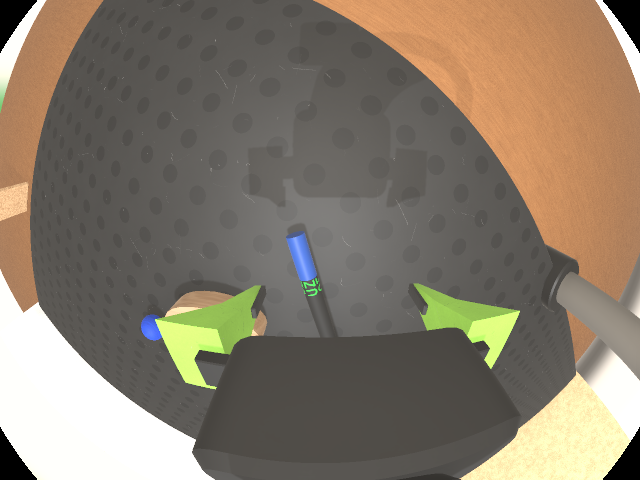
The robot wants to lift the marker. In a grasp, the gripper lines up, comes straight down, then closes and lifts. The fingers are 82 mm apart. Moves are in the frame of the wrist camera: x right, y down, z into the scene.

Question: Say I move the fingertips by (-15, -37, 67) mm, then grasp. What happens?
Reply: A finger catches its edge, and pushes it aside.

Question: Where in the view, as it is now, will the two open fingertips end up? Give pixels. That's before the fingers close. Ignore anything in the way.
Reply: (266, 229) and (363, 229)

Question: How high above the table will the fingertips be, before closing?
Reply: 4 mm

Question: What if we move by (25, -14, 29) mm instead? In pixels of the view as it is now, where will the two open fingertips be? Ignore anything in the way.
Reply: (311, 260) and (425, 259)

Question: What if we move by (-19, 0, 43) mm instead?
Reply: (254, 277) and (363, 277)

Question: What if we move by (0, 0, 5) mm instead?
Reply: (268, 287) and (405, 286)

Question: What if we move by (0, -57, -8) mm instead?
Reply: (262, 185) and (413, 187)
